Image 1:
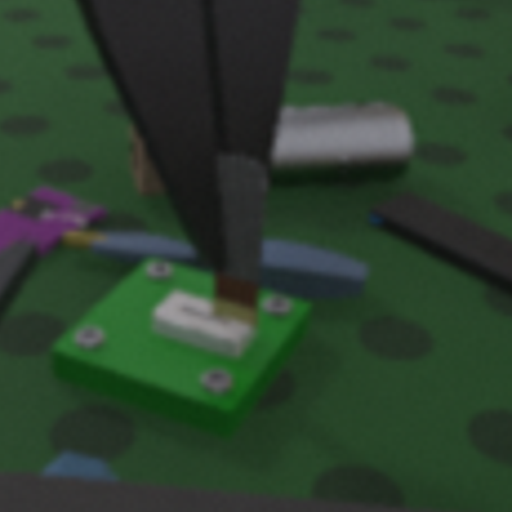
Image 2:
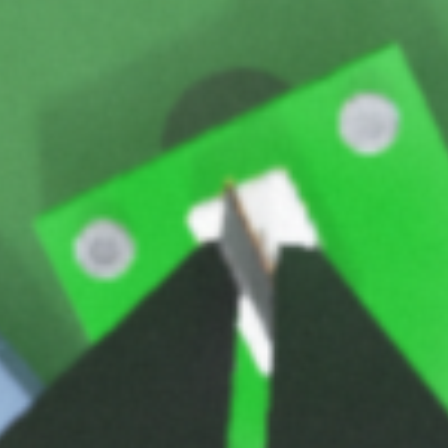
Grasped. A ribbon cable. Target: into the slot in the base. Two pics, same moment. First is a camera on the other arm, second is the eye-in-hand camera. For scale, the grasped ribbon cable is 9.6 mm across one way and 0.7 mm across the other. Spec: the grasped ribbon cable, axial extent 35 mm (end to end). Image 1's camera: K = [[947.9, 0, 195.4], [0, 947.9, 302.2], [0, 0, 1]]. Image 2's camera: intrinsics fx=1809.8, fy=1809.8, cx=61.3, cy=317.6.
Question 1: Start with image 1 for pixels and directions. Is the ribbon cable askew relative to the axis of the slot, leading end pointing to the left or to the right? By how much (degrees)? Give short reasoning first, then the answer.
Leading end at (234, 320)
30 mm back along its center line: (241, 183)
If it were straight, that would be at (242, 183)
The difference has a component of 1.7 px to the left
At about 5.58 px/mm, that's 1.7 / 5.58 = 0.3 mm
Its back end leans asin(0.3 / 30) = 1° that way, so its leading end points to the right
Final answer: Right, 1°
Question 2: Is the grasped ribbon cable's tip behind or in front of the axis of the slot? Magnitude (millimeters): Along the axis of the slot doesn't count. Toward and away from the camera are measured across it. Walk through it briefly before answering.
Leading end at (234, 320), slot at (205, 314)
Gap along the axis ≈ 1.0 mm
Pushed straight in, it lands at (234, 324)
Its miss has a component of 7.9 px toward the viewer
Scale that way ≈ 2.87 px/mm
Offset = 7.9 / 2.87 = 2.8 mm
Final answer: In front, 2.8 mm
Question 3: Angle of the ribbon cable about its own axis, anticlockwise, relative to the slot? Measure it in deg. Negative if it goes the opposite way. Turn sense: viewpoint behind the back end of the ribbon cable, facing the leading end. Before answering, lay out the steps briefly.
Across its leading end, its midline runs from (212, 313) to (256, 327)
Matched to the slot, that would run from (212, 313) to (256, 326)
So it's rolled about 1° clockwise
Final answer: -1
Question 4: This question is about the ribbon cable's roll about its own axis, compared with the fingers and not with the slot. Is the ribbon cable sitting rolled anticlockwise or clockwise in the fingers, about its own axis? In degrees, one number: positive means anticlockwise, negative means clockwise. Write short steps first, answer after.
Across its leading end, its midline runs from (212, 313) to (256, 327)
Square in the fingers, that would run from (220, 308) to (248, 332)
So it's rolled about 29° anticlockwise
Final answer: +29
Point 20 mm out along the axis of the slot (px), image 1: (208, 227)
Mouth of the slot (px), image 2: (277, 281)
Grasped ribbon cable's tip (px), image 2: (249, 223)
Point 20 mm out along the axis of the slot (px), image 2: (276, 322)
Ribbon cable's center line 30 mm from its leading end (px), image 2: (245, 280)
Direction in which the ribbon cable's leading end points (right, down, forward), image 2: [0.11, -0.20, 0.97]
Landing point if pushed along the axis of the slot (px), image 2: (249, 221)
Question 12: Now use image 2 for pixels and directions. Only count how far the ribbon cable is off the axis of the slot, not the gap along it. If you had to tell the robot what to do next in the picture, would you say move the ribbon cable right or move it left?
I'd say move it right.
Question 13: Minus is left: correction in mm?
2.8 mm
